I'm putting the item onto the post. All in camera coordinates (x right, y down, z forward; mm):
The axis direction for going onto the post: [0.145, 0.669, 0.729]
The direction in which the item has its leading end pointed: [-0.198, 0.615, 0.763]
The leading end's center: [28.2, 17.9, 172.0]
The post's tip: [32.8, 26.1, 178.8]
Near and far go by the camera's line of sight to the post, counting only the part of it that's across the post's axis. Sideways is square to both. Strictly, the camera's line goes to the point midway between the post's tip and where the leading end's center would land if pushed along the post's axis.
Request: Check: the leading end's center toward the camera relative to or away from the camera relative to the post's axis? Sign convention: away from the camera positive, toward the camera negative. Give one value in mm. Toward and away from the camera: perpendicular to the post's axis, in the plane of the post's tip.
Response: 1.2

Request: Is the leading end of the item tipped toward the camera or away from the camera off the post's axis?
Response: away

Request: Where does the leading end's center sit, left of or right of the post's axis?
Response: left

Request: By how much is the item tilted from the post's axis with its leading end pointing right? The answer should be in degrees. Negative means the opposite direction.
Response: -20
